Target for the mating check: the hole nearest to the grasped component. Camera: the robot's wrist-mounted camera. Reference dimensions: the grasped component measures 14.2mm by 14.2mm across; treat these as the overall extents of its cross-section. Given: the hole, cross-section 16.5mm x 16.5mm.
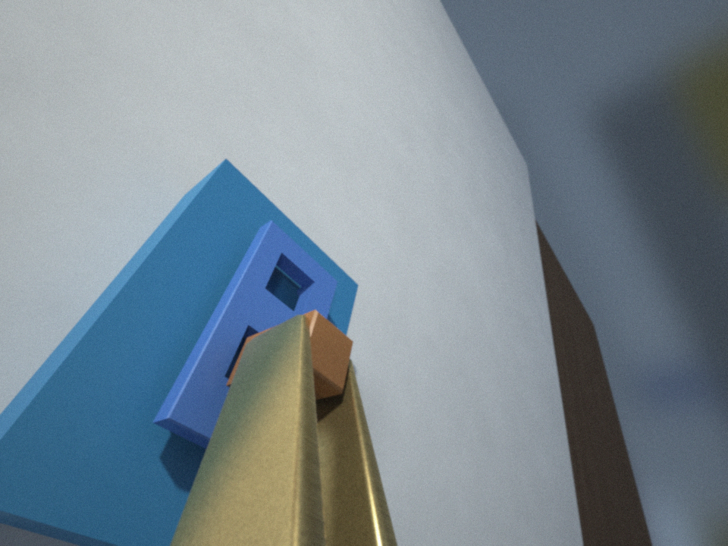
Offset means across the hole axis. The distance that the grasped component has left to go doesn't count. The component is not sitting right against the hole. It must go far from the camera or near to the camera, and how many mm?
Far from the camera, by 4.0 mm.
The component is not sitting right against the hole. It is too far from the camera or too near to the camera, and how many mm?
Too near to the camera, by 4.0 mm.
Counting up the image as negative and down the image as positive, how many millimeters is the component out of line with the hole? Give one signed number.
+2.1 mm
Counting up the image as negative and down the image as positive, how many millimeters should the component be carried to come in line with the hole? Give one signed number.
-2.1 mm
